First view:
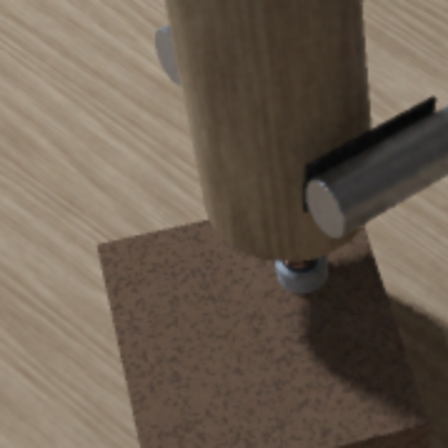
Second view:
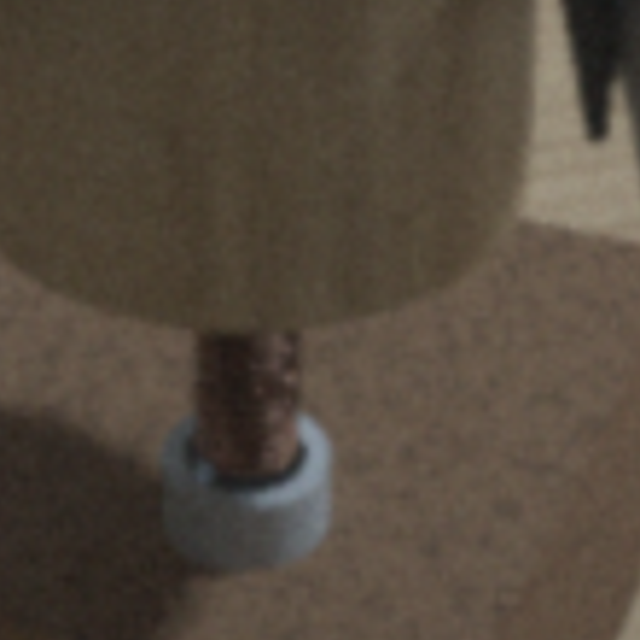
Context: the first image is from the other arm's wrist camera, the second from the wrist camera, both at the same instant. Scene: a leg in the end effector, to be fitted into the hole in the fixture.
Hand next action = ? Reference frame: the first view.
It's lined up and straight, so guide it straight in.
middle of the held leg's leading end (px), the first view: (299, 255)
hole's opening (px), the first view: (300, 257)
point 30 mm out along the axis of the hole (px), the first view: (286, 158)
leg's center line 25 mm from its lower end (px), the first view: (288, 174)
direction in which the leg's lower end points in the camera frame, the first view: [-0.06, 0.50, 0.87]
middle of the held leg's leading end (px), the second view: (247, 444)
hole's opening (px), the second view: (245, 453)
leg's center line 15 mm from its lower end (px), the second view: (246, 236)
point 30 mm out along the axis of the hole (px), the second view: (242, 6)
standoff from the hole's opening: 1 mm
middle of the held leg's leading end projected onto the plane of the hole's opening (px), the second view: (247, 451)
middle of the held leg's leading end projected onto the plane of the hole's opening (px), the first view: (299, 257)
